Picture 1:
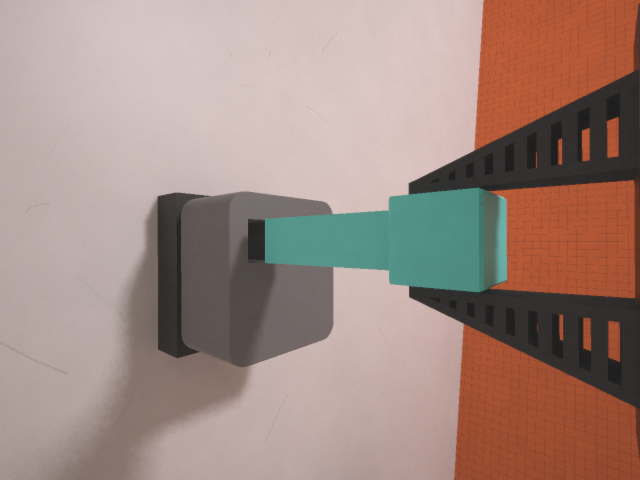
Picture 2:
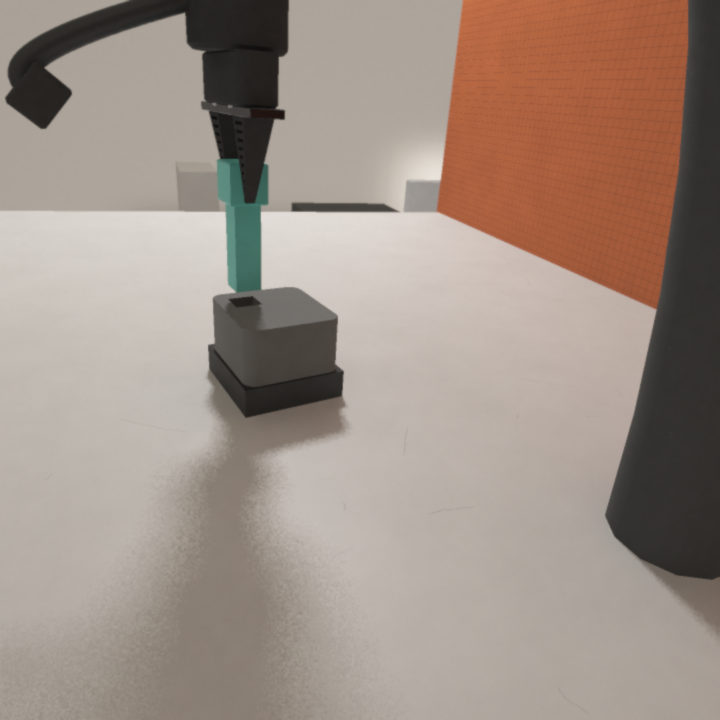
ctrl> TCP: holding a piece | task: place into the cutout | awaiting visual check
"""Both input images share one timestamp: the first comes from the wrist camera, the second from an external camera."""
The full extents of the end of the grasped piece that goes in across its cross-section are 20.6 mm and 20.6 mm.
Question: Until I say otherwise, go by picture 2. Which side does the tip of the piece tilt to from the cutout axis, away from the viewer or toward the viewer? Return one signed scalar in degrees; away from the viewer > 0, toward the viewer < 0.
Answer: 0.0
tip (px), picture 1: [281, 240]
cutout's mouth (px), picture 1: [265, 241]
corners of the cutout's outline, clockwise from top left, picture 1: [248, 218], [280, 220], [280, 261], [248, 263]
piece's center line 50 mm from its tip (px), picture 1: [368, 240]
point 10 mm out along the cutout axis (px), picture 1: [278, 240]
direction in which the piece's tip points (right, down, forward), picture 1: [-0.76, 0.00, 0.65]
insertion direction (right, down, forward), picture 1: [-0.76, 0.01, 0.65]
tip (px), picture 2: [244, 287]
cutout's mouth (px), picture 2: [244, 301]
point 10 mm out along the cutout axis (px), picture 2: [244, 289]
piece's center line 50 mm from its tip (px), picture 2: [243, 224]
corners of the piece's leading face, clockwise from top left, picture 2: [227, 284], [252, 282], [261, 289], [236, 292]
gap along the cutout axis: 12 mm
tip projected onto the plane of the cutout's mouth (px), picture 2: [244, 301]
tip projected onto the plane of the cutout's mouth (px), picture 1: [265, 240]
